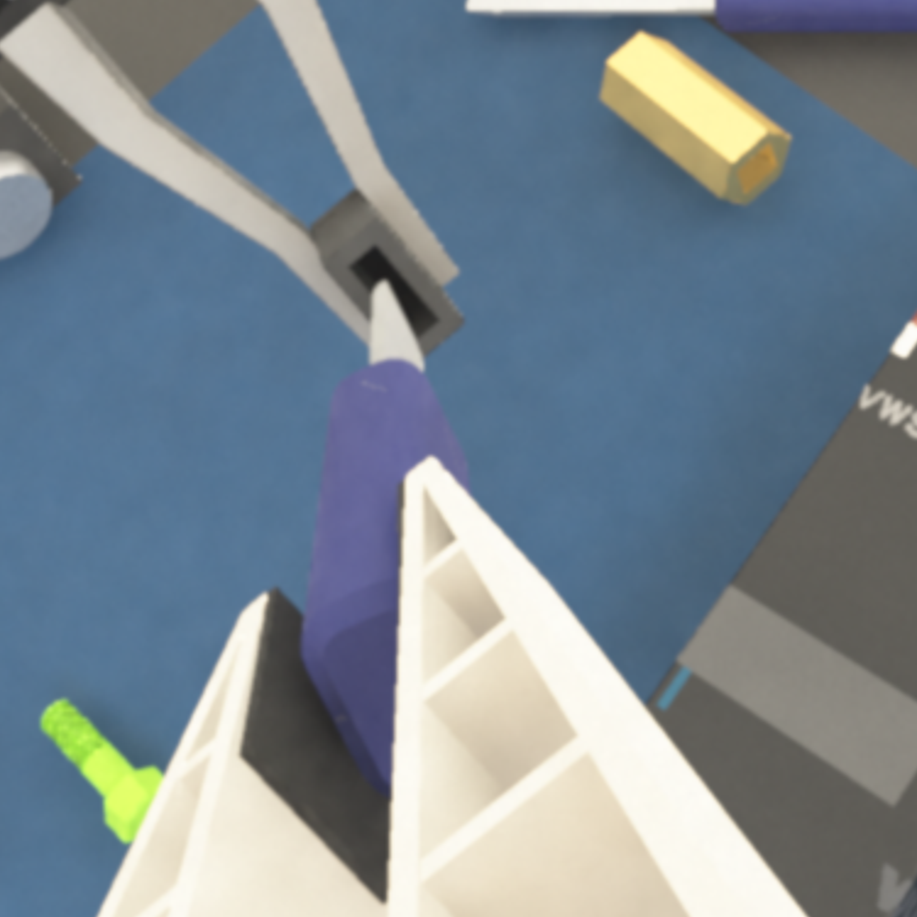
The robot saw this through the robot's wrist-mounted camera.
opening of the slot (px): (394, 293)
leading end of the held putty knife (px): (397, 313)
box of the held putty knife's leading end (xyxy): [379, 281, 416, 345]
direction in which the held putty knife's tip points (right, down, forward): [0.00, -0.19, 0.98]
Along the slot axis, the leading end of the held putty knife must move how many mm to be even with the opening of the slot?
Can't tell exactly from nearly end-on: probably 0 to 27 mm. A look from the side would settle it.
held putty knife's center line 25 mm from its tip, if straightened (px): (412, 342)
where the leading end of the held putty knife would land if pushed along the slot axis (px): (394, 306)
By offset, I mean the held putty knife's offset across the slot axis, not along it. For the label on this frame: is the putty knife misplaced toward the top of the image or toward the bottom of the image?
Bottom
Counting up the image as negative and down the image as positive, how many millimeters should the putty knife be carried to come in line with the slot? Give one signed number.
-2.2 mm
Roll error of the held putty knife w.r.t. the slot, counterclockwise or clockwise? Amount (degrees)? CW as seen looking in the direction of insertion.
clockwise, 13.9 deg
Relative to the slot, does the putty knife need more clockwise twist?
No.
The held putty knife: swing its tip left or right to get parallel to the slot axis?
left
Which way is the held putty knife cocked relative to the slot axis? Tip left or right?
right
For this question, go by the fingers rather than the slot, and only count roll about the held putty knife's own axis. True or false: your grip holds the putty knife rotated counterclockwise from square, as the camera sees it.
False
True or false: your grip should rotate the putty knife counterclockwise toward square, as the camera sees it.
True
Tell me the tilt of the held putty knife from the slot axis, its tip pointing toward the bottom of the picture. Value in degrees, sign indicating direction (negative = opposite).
-3.6
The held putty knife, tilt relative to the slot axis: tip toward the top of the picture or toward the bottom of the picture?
up
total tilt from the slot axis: 6.2 deg
